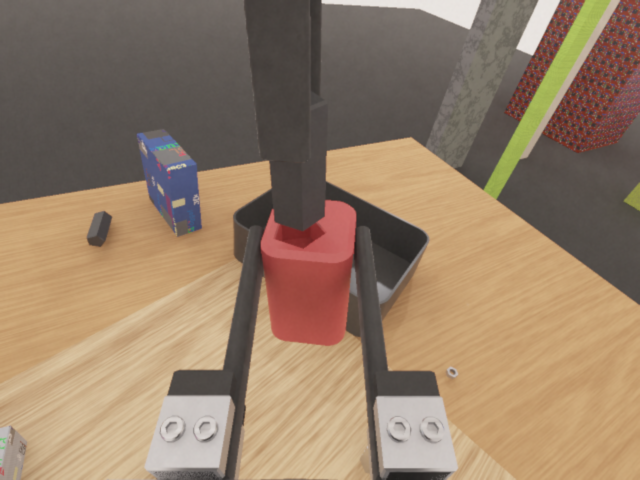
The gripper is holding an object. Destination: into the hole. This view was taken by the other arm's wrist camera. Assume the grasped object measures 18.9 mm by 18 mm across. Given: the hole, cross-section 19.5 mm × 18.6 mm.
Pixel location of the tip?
(298, 216)

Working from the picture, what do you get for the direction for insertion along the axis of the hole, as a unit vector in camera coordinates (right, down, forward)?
[-0.01, 0.75, 0.67]

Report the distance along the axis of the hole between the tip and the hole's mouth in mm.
7 mm

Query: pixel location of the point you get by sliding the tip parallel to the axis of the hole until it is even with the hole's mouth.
(299, 230)

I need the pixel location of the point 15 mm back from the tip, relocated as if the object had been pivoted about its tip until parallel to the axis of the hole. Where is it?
(297, 182)

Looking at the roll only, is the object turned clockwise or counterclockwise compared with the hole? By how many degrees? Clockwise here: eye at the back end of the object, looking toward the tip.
0°
